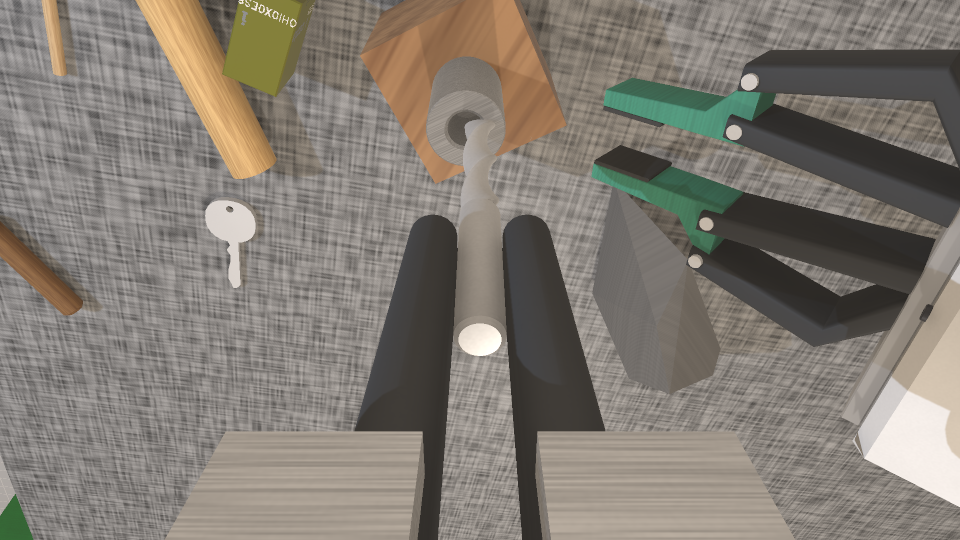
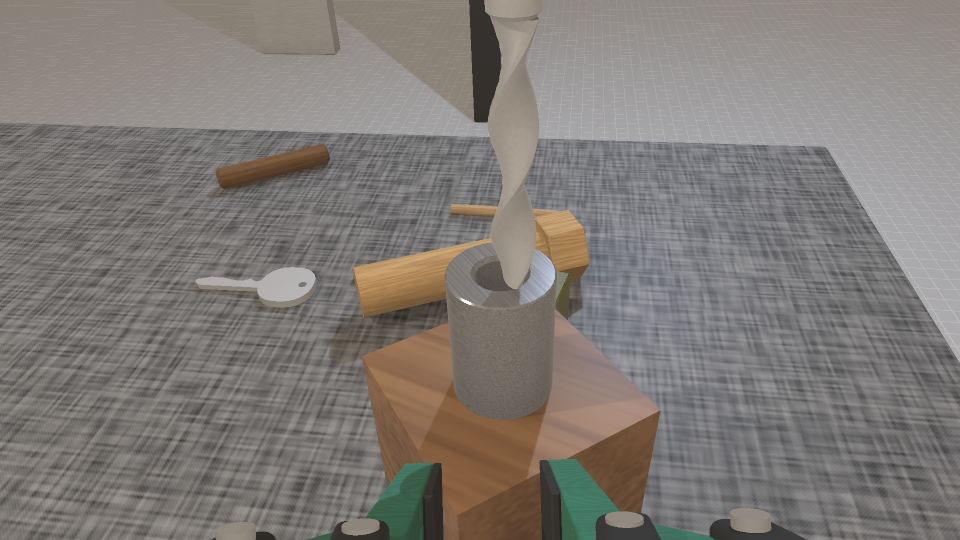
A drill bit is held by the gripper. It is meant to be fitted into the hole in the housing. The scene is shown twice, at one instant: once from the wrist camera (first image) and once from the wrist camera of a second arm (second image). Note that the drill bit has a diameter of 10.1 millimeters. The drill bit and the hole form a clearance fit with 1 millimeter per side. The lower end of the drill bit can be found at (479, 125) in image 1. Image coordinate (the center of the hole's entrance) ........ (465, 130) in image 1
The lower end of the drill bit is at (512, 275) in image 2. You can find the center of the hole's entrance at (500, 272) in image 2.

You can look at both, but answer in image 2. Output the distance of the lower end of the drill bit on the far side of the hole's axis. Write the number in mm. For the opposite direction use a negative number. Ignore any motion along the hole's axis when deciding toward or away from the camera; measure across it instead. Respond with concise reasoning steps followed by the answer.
Image 2: leading end at (512, 275), hole at (500, 272)
Image 1: leading end at (479, 125), hole at (465, 130)
Let g be the gap along the axis, d the offset away from image 2's camera, and s the offset to the right in image 2
s ≈ 2.9 mm
In image 2 it looks -0.8 mm out along the axis: 0.8 g + 0.6 d - 0.01 s = -0.8
In image 1 it looks 4.6 mm across the axis (right is positive): -1.0 d + 0.04 s = 4.6
Solving: g = 2.4 mm, d = -4.5 mm
So: -4.5

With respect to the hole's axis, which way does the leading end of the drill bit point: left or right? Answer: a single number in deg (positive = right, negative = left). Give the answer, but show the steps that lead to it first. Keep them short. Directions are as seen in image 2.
Leading end at (512, 275)
50 mm back along its center line: (513, 58)
If it were straight, that would be at (511, 59)
The difference has a component of 2.1 px right
At about 5.45 px/mm, that's 2.1 / 5.45 = 0.4 mm
Its tail end leans asin(0.4 / 50) = 0° that way
So: 0
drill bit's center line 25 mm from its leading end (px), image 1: (479, 158)
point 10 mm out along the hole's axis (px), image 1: (465, 142)
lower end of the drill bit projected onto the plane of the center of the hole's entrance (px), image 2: (512, 283)
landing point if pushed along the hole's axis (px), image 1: (479, 123)

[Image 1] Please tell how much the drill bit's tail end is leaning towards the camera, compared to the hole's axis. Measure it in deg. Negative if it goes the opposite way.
0

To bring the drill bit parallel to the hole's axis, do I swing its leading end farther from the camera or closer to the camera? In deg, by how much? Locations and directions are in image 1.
0°
